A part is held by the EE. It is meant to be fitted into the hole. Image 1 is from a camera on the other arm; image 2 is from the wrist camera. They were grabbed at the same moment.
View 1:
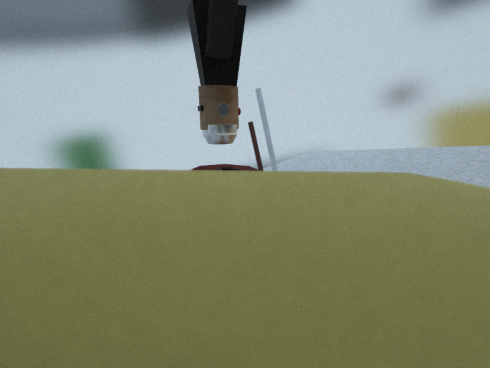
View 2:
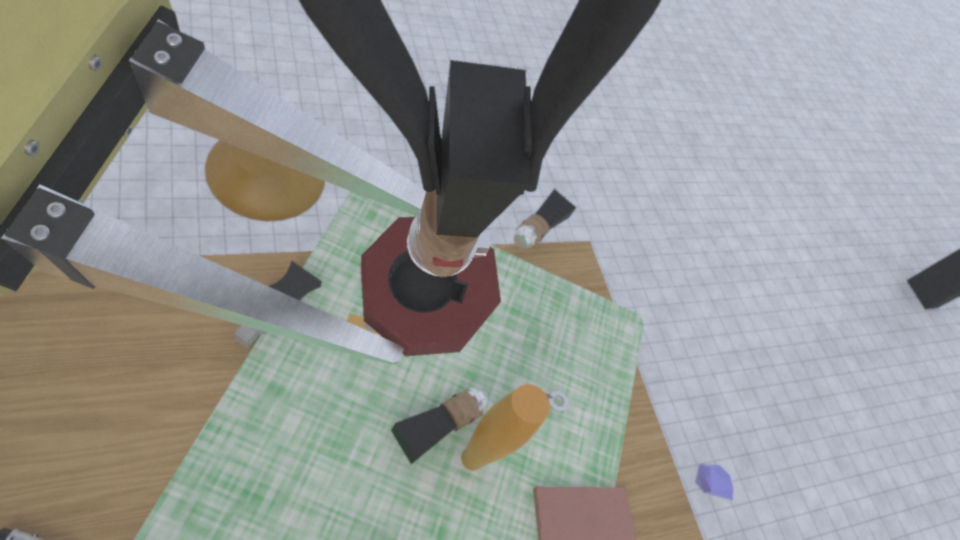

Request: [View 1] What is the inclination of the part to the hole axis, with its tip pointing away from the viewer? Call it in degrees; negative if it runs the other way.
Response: -1

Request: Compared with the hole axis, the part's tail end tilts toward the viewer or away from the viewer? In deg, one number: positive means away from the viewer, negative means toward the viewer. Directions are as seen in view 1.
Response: +1

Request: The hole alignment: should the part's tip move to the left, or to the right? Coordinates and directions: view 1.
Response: right

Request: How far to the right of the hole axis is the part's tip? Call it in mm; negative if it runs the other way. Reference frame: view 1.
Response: -5

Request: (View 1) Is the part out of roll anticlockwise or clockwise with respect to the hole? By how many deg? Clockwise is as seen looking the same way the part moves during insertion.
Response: anticlockwise, 16°

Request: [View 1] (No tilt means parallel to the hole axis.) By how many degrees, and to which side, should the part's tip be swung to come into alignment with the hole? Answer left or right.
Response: 2 degrees, left

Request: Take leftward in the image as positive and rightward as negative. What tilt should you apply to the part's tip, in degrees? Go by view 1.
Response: 2°

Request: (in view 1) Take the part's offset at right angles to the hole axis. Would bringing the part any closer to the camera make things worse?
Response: No

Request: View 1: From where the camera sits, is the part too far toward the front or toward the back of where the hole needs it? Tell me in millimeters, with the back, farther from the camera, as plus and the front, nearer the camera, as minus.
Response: +2 mm
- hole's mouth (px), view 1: (227, 172)
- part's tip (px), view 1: (220, 143)
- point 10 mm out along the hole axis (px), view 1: (227, 156)
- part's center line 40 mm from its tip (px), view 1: (218, 74)
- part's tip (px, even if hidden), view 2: (438, 250)
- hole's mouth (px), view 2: (423, 279)
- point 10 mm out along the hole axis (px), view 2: (426, 270)
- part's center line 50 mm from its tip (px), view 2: (468, 175)
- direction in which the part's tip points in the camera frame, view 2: [-0.21, 0.35, 0.91]
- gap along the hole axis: 18 mm
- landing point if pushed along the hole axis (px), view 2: (432, 269)
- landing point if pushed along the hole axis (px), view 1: (220, 171)

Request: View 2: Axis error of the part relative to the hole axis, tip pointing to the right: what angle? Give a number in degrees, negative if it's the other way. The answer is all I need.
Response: -1

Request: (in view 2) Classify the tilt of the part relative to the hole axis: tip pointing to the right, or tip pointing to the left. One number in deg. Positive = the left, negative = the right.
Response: +1
